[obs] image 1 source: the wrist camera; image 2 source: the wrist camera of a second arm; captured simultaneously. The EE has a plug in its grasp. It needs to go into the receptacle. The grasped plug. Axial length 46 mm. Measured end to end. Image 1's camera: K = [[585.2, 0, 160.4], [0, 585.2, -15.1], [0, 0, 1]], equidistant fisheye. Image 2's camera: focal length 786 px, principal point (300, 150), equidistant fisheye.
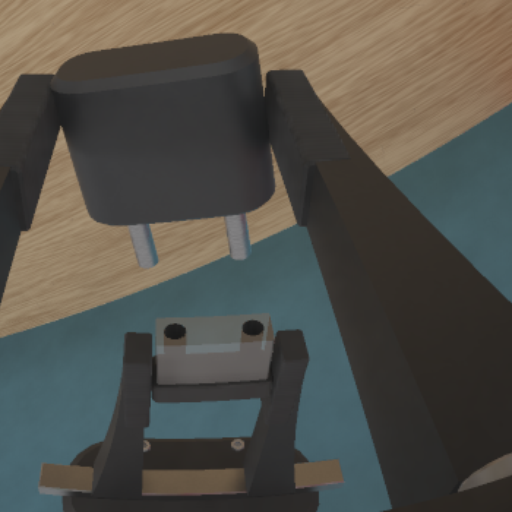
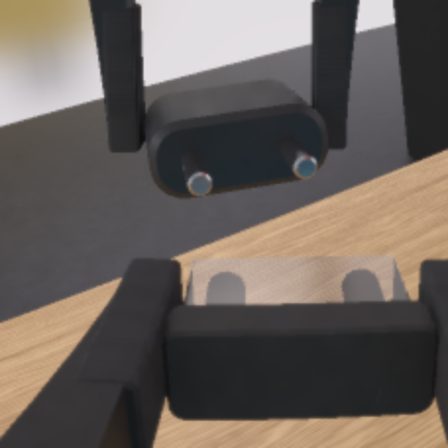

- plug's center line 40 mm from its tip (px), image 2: (224, 124)
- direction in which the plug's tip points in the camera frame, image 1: [0.19, 0.95, 0.25]
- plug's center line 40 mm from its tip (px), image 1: (157, 87)

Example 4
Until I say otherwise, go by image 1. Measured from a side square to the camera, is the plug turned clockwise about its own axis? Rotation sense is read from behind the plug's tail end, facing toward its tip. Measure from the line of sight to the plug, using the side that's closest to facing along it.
yes
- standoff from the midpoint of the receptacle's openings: 30.9 mm
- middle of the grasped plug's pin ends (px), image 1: (194, 259)
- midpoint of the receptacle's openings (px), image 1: (214, 330)
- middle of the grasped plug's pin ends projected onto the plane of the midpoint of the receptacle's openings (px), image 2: (252, 244)

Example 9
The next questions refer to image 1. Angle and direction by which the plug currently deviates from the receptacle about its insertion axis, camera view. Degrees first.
6° clockwise

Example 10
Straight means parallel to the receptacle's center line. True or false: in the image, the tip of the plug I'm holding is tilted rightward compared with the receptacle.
True

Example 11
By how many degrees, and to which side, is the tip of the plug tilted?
10° to the right

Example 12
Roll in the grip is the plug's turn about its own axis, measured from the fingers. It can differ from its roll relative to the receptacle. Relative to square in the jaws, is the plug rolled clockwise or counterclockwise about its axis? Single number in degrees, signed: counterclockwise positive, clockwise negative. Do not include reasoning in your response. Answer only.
-6
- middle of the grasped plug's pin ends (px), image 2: (253, 176)
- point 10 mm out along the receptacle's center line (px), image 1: (215, 303)
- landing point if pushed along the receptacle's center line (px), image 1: (192, 351)
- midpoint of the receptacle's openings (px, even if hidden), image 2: (293, 287)
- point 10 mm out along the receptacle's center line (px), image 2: (290, 259)

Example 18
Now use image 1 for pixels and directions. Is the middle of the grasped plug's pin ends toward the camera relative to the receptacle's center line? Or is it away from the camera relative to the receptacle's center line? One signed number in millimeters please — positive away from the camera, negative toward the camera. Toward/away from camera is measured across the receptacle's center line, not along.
-7.3

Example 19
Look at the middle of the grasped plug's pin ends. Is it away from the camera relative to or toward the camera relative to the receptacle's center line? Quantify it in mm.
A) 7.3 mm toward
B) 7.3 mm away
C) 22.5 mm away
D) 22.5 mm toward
A
